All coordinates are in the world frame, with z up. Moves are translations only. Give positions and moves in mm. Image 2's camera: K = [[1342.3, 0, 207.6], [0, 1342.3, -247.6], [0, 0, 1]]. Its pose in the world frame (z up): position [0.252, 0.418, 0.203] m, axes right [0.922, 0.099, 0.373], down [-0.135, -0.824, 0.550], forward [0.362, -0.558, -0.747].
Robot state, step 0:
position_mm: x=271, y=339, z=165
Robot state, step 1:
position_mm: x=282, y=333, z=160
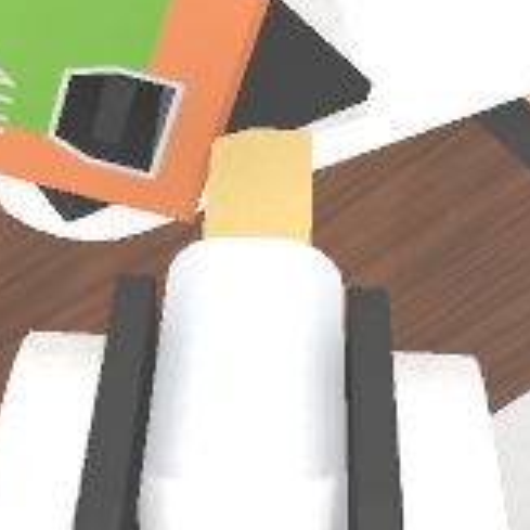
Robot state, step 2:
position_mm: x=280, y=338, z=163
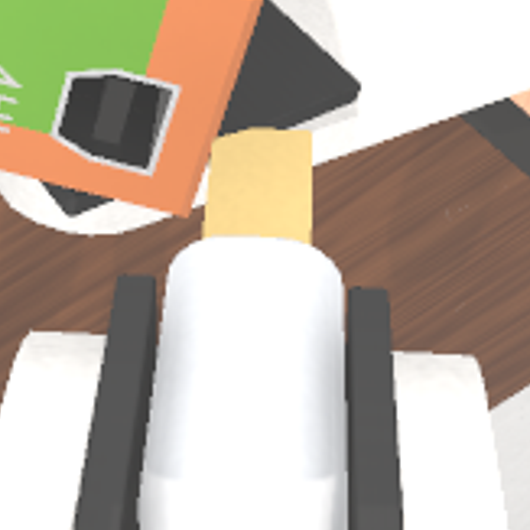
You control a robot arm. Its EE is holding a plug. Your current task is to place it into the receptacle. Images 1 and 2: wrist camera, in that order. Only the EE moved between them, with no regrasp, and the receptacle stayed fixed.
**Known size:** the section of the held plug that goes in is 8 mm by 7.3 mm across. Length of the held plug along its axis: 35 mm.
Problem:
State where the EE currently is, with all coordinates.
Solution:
x=280, y=338, z=163

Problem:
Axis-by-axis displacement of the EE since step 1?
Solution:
x=-2, y=5, z=3
